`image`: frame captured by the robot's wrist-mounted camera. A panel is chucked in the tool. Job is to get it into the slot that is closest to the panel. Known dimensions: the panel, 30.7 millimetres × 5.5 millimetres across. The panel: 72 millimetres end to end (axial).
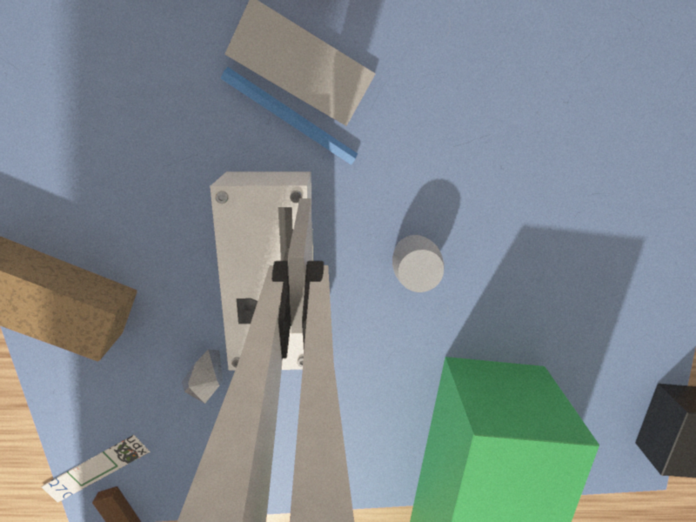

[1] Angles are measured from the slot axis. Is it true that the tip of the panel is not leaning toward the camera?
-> No
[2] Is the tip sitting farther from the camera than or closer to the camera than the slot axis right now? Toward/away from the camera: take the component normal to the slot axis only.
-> Closer
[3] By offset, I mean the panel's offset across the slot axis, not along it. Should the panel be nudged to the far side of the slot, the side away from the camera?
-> Yes
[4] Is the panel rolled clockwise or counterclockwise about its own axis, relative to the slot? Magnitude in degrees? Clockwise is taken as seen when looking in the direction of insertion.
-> 0 deg
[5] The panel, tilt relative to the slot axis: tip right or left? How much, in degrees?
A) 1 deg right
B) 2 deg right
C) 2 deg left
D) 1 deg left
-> C
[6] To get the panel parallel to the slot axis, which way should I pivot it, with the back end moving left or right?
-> Left
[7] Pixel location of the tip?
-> (306, 228)
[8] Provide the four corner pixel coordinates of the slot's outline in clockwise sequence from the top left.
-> (277, 207), (292, 207), (294, 266), (281, 266)
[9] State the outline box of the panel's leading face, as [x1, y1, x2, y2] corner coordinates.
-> [299, 198, 312, 257]
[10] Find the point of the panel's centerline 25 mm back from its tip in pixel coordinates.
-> (303, 247)
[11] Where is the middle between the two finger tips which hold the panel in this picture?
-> (300, 279)
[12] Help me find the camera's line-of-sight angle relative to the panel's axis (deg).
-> 20
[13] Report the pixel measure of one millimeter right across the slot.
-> 1.9
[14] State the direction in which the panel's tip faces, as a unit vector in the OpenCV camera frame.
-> [-0.03, -0.40, 0.92]
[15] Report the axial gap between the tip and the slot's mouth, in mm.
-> 12.2
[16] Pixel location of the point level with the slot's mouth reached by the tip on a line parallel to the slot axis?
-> (307, 221)
